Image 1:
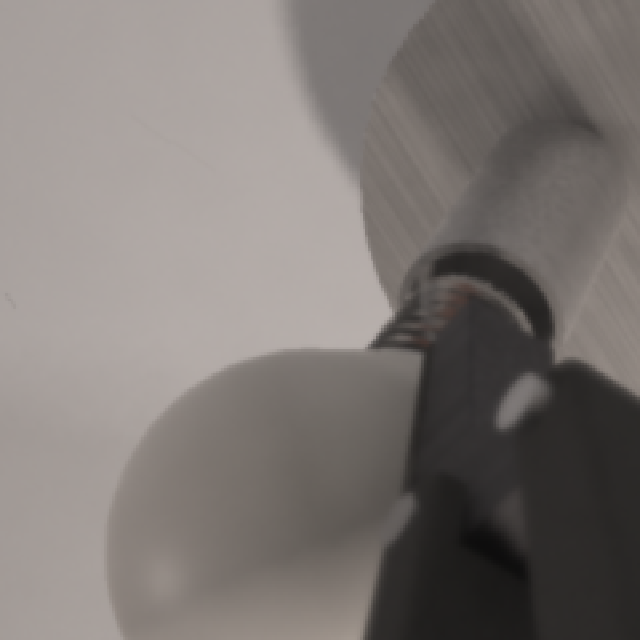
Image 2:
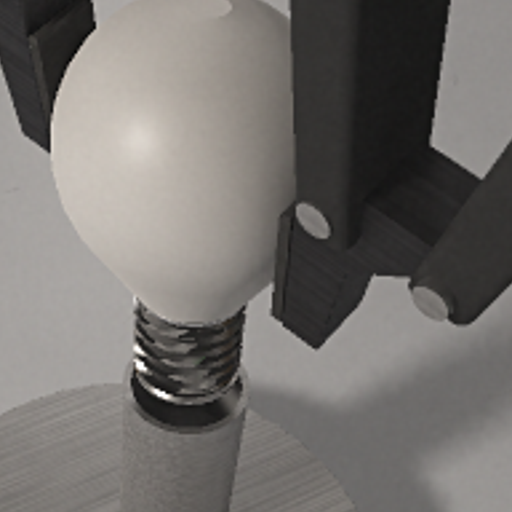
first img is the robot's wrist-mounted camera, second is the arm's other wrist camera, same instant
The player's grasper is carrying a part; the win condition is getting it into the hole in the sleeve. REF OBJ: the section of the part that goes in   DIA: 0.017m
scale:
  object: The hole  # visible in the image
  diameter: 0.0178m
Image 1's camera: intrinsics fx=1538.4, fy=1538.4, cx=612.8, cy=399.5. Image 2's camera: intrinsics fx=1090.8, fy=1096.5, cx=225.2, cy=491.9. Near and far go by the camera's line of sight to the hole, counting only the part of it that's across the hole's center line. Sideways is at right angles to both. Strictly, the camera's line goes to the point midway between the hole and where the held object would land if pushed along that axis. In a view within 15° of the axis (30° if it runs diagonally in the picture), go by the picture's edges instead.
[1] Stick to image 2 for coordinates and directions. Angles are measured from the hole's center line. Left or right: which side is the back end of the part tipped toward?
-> Left
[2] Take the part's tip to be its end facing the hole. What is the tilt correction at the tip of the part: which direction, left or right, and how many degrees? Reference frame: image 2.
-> Left, 2°
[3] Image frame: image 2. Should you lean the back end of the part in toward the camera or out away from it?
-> toward
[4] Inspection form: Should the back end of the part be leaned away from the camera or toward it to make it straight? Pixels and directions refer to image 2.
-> The back end should be leaned 5° toward the camera.
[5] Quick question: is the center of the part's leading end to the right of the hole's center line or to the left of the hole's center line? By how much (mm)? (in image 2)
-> left, 0.3 mm
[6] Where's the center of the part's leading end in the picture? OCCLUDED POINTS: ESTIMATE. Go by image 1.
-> (470, 335)
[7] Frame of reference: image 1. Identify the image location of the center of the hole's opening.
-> (481, 318)
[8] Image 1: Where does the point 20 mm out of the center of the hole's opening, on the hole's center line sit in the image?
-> (426, 413)
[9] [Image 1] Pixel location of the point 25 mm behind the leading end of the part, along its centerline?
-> (377, 461)
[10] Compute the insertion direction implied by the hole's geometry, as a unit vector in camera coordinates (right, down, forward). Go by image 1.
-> [0.22, -0.55, 0.81]
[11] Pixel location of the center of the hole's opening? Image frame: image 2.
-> (186, 383)
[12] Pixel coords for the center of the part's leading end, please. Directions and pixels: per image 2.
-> (186, 368)
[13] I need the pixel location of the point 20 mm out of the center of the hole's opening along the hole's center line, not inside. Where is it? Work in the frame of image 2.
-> (195, 294)
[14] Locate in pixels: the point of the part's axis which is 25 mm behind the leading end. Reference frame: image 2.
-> (194, 238)
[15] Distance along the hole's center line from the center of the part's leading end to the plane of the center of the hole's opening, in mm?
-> 3.4 mm
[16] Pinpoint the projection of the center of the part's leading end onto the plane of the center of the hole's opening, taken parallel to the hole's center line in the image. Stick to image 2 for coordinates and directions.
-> (185, 382)
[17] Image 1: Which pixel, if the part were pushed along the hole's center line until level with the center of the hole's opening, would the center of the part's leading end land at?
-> (479, 320)
